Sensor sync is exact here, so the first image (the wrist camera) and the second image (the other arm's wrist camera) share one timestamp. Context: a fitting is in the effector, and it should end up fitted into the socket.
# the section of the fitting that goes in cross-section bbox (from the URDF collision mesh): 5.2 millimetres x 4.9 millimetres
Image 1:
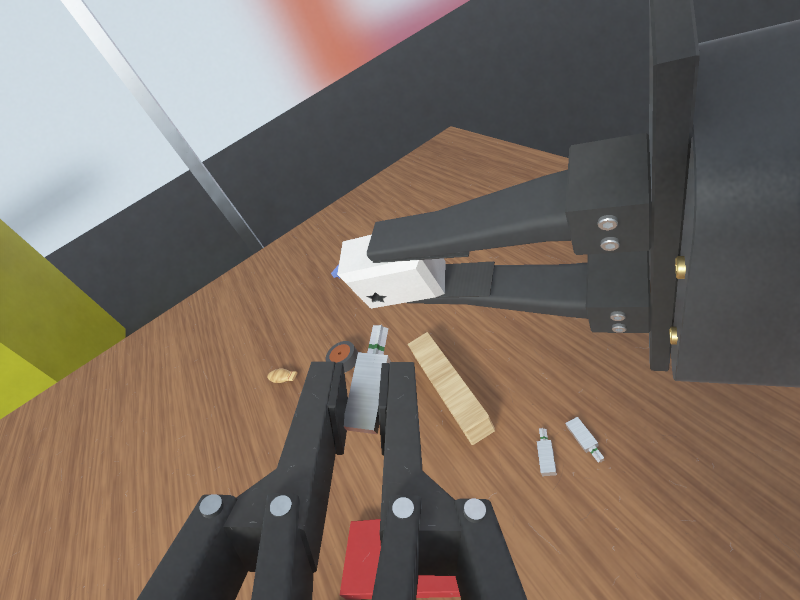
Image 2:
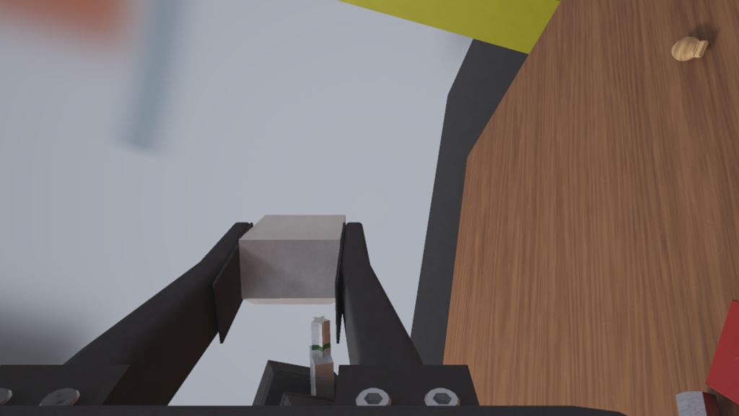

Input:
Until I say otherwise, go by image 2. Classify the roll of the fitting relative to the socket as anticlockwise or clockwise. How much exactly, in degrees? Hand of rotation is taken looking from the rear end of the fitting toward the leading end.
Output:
15° clockwise
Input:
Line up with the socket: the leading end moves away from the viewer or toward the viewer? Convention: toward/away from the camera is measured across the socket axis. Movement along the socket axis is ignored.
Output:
away
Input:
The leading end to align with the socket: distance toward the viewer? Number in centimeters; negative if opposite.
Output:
-0.19
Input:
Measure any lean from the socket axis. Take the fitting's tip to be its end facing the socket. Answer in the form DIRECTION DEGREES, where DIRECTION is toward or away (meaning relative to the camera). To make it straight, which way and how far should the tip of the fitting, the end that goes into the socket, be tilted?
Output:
away 6
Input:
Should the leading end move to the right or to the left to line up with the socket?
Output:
left
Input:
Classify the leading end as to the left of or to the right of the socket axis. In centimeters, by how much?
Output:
0.12 cm right
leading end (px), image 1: (380,327)
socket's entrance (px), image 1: (376,298)
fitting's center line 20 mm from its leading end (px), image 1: (368,385)
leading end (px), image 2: (319,319)
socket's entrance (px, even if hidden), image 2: (314,278)
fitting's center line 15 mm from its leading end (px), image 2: (321,368)
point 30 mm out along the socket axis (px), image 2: (316,381)
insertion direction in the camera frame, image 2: [0.00, -0.98, -0.17]
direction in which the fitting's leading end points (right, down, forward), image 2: [0.00, -0.96, -0.28]
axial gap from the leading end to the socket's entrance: 1.11 cm
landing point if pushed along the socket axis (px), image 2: (319,280)
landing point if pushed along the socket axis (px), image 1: (383,299)
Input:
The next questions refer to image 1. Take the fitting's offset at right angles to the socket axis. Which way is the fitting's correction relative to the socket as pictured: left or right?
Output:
Left
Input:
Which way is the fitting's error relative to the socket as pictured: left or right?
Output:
Right
